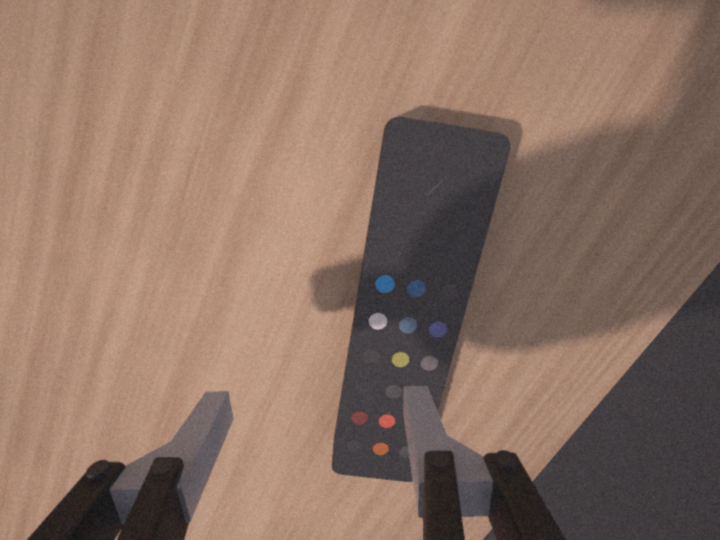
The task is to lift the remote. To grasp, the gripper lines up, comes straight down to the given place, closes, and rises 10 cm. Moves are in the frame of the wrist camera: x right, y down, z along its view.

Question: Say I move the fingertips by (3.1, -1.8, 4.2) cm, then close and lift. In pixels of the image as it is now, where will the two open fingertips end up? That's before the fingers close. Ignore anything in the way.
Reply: (338, 327) and (466, 323)

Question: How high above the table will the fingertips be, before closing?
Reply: 0.9 cm

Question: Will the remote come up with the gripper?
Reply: Yes.
